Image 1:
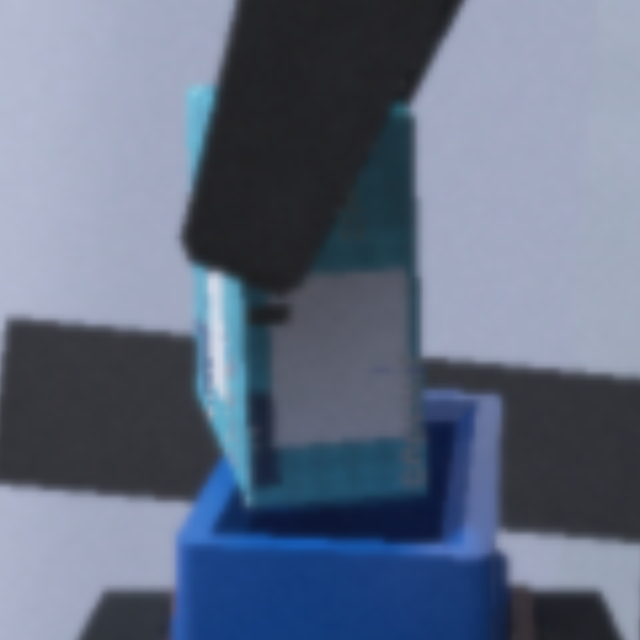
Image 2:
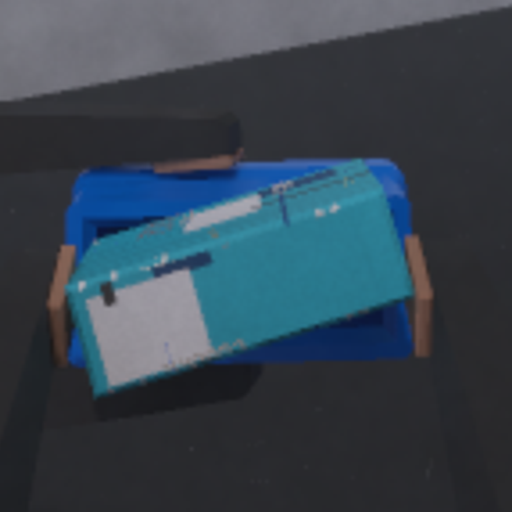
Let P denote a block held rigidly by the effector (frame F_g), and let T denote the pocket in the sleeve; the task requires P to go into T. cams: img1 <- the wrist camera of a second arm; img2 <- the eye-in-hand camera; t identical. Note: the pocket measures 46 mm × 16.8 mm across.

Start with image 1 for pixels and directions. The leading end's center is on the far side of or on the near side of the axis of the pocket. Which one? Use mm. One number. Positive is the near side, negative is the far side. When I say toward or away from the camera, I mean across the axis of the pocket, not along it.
-0.9
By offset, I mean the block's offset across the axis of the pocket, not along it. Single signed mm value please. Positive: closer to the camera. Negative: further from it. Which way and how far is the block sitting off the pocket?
-0.9
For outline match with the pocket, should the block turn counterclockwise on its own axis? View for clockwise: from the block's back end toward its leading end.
No
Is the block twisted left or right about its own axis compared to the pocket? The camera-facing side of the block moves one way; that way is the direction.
Right
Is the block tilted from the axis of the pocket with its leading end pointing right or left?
Right
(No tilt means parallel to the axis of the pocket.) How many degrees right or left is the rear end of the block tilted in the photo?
3.2° left.
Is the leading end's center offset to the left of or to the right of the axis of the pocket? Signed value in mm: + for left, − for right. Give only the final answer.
5.9
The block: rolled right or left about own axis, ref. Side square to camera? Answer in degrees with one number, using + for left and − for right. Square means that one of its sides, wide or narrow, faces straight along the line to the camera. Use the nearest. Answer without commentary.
-8.1
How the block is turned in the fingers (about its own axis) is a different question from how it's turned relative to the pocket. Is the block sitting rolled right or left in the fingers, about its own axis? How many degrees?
Right, 15.6°
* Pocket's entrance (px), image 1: (361, 457)
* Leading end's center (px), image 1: (299, 444)
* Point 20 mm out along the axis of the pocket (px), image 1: (365, 248)
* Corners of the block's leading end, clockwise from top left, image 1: (207, 400), (331, 391), (415, 499), (258, 513)
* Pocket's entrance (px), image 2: (240, 280)
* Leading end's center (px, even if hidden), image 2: (241, 244)
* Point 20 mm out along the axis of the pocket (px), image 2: (239, 320)
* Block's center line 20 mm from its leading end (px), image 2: (241, 271)
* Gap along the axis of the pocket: 0.9 mm
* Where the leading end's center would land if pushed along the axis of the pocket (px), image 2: (241, 243)
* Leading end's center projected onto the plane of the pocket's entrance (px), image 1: (299, 454)
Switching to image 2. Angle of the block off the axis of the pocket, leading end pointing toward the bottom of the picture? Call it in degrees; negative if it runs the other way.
3.2
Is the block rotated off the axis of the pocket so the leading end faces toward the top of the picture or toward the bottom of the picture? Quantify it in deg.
Down, 3.2°
